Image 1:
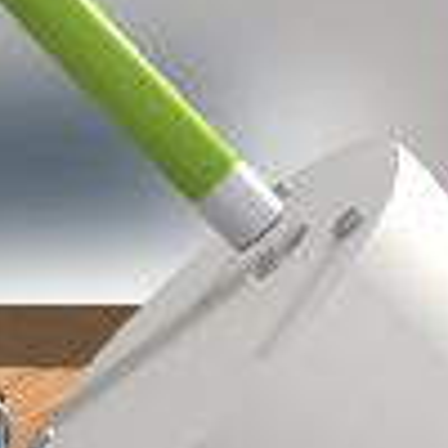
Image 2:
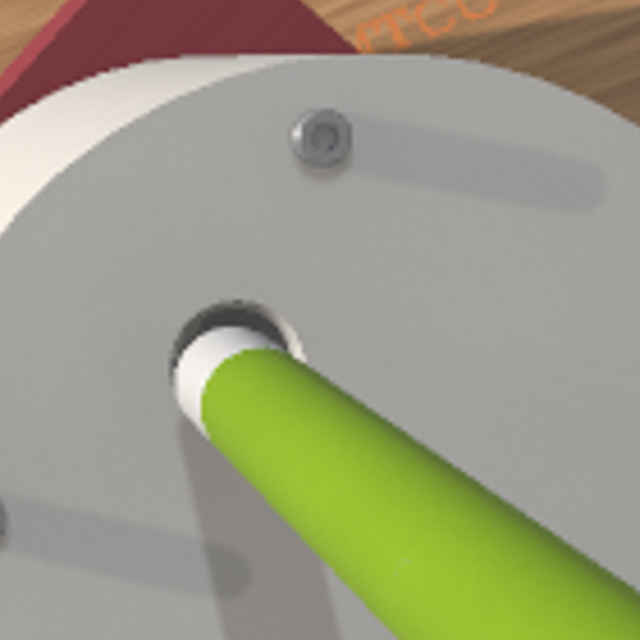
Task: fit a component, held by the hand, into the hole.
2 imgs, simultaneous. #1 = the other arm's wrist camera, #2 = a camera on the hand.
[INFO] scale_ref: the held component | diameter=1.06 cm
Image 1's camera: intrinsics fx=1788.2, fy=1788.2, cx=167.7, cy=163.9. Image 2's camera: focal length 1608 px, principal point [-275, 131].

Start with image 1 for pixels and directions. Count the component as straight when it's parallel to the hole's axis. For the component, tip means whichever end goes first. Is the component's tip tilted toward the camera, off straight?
Yes.
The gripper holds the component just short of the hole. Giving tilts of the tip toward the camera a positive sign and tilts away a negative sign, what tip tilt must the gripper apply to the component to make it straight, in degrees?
-3°
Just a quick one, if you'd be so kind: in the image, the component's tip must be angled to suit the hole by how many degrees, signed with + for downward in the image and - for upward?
-2°
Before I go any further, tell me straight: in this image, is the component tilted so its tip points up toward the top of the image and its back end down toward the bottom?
No
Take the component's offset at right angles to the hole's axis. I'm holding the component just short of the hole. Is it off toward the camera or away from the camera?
It's off away from the camera.
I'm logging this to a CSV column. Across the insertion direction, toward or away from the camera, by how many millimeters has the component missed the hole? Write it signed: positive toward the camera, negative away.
-1.7
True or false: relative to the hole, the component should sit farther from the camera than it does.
False
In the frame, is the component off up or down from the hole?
up
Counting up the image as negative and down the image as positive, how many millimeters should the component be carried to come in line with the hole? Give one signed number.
+0.8 mm
